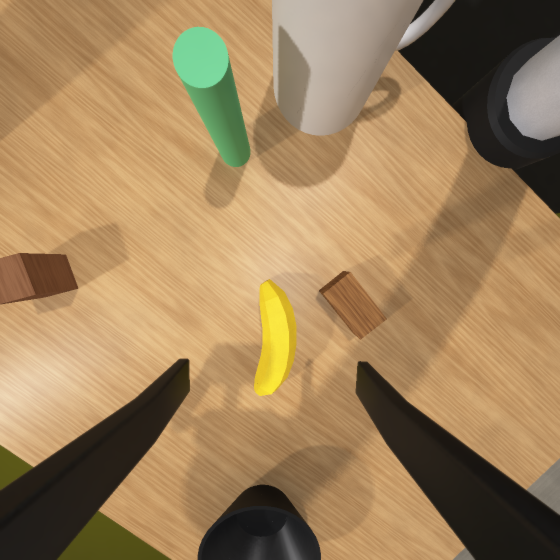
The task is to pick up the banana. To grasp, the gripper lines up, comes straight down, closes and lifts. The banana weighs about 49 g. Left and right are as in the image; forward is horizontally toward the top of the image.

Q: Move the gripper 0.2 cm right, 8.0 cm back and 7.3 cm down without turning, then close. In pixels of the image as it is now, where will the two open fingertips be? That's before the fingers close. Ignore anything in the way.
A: (230, 411) and (324, 412)

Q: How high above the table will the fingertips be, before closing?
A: 1.3 cm

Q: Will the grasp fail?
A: Yes

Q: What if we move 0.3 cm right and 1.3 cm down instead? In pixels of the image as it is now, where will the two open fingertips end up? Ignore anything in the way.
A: (204, 363) and (353, 365)

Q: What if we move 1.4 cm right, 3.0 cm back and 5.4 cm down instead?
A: (237, 372) and (345, 373)

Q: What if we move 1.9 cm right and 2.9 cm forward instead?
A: (223, 322) and (393, 325)

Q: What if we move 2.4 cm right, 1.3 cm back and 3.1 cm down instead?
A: (244, 366) and (372, 368)

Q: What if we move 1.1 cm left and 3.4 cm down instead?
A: (194, 347) and (321, 349)

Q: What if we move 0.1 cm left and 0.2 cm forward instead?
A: (187, 371) and (355, 373)

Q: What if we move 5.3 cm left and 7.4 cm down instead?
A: (166, 328) and (265, 330)

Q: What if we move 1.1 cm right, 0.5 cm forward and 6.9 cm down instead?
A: (236, 324) and (337, 326)
